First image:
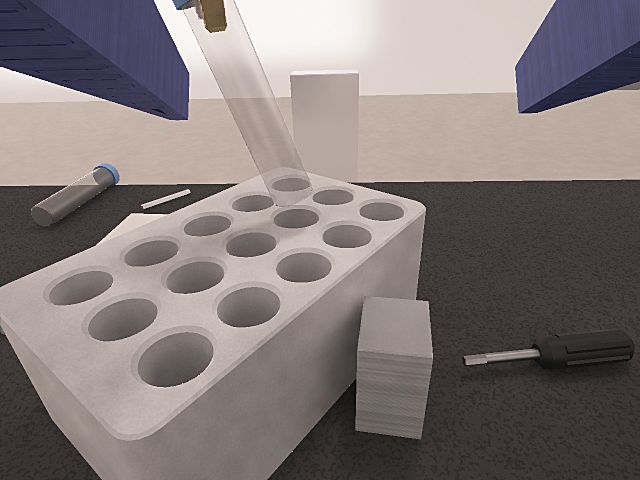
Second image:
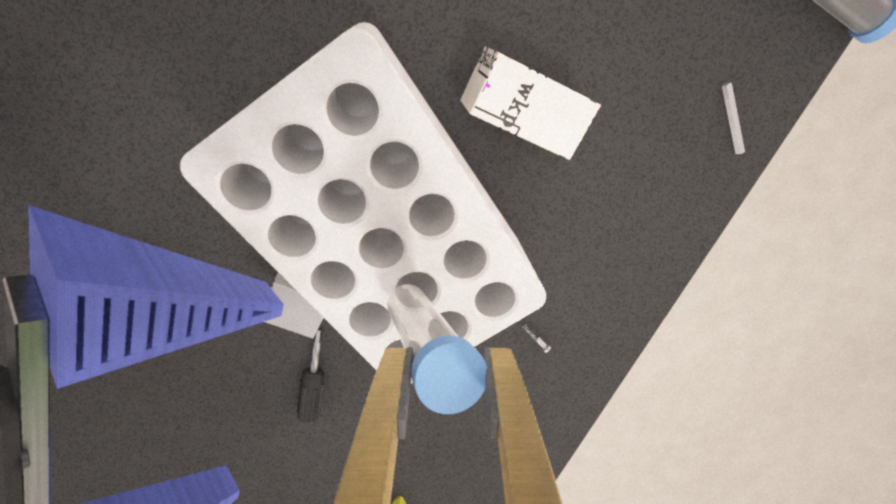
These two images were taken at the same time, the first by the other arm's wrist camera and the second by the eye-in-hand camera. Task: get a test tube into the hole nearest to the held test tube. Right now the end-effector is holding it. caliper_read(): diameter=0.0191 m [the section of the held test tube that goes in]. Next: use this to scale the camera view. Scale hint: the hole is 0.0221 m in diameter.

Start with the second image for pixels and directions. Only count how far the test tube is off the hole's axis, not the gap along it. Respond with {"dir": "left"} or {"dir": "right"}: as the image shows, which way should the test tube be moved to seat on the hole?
{"dir": "right"}
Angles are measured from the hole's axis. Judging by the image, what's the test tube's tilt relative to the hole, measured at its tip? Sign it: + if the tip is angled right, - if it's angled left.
-8°
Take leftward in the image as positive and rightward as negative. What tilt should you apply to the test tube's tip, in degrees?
-8°
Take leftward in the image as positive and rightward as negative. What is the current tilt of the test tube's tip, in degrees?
8°
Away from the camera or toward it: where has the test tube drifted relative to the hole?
Toward it
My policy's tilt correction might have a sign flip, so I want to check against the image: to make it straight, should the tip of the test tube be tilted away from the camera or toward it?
The tip should be tilted toward the camera.
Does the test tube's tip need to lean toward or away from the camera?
It needs to lean toward the camera.
